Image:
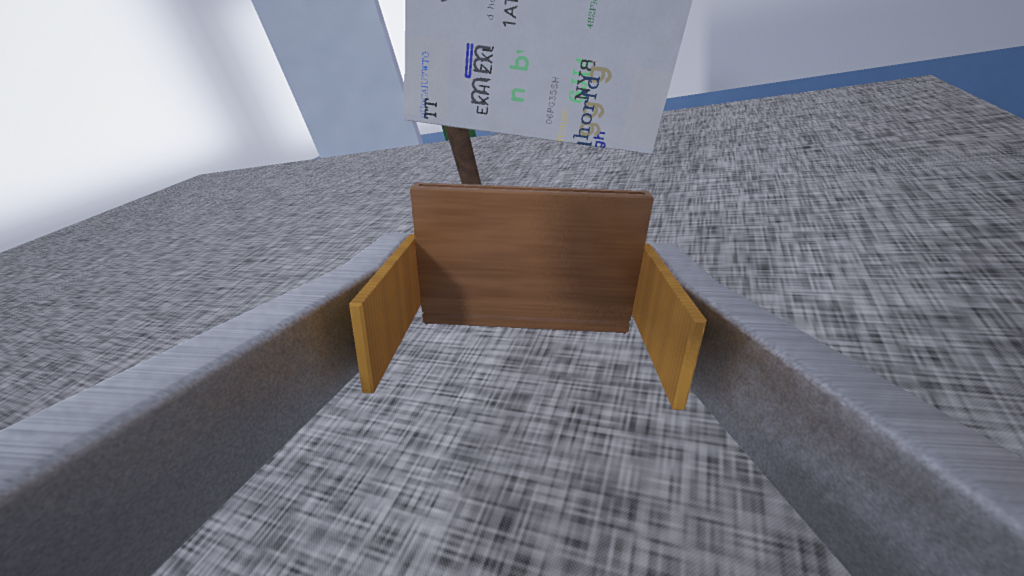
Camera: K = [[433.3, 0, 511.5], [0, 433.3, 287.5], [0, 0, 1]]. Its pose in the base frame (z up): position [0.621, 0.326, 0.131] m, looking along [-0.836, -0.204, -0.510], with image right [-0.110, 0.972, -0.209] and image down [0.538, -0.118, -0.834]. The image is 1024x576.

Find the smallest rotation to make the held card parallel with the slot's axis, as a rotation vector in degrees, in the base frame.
[6, 3, 0]

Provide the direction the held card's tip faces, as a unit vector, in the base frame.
[0.11, -0.32, -0.94]

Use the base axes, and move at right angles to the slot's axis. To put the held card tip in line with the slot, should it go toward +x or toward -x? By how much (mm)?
-x, 5 mm

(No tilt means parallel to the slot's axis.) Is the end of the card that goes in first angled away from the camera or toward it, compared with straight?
toward

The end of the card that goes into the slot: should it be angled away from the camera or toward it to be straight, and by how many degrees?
Away from the camera, 3.0°

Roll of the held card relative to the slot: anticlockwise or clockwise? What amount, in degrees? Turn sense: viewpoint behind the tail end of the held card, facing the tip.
anticlockwise, 0.4°

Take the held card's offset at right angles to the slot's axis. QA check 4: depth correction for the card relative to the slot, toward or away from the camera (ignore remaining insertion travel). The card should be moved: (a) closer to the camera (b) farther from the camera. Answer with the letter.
b

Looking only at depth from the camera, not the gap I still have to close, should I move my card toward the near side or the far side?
Toward the far side.

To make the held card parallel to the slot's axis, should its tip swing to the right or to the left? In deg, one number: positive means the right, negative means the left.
5.8

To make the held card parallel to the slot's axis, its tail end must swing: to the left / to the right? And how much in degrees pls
left, 5.8°

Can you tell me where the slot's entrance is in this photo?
(530, 189)

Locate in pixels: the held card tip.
(528, 137)

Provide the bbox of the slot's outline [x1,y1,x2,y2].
[421, 184, 642, 194]

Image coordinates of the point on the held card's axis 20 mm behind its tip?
(543, 30)

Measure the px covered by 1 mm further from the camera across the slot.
1.2

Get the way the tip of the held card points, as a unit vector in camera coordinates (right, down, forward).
[-0.13, 0.88, 0.45]

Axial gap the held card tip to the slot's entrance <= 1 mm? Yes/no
no

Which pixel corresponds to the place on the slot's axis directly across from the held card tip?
(533, 132)

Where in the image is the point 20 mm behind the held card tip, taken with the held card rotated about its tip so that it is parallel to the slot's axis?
(532, 29)

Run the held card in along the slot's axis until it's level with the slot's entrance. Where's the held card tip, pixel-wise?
(526, 195)
